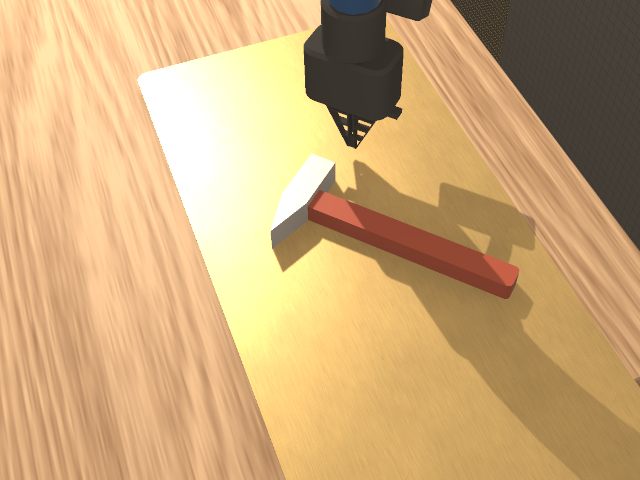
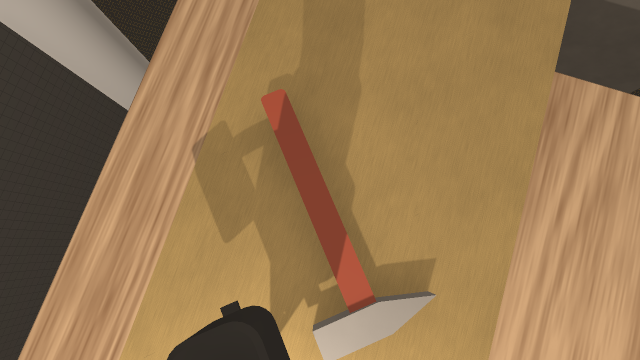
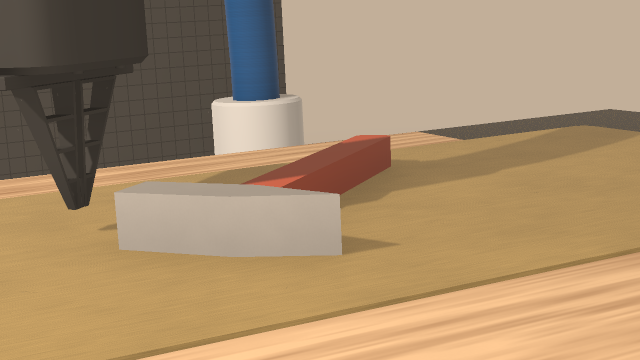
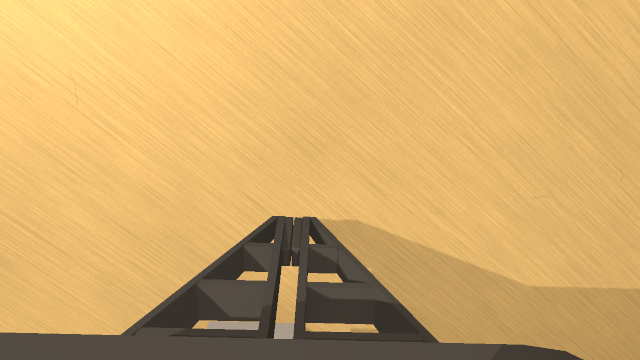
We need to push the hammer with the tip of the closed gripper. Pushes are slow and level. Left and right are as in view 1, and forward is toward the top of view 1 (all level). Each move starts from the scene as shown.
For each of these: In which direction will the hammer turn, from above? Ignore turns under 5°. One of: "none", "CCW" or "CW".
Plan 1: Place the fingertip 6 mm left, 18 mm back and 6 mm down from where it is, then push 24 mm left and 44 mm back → none
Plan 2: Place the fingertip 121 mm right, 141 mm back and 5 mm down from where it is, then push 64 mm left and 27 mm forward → none
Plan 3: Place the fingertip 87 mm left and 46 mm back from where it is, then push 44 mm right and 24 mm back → none
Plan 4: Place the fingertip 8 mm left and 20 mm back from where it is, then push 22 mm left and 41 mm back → none
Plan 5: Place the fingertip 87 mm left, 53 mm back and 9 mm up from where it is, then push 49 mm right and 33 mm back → CCW
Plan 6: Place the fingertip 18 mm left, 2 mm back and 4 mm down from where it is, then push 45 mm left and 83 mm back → CCW
